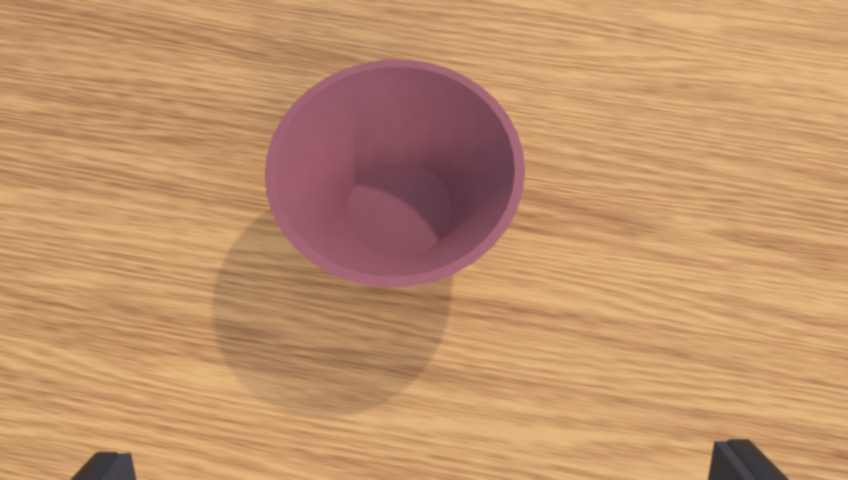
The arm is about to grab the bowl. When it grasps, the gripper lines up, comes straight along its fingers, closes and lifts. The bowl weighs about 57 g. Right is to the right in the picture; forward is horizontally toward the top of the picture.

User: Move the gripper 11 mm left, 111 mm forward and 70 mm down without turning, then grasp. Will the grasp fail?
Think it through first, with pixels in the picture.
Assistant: Open fingertips: [253, 156] and [538, 151]
Their height above the table: 24 mm
Way in: clear.
The fingers overlap it by 25 mm from their tips.
Width at the pads: 88 mm
Once gripped, the pads press on it head-on.
Weight: about 57 g
Center of mass: [397, 192]
The pads can hold that.
Answer: No.
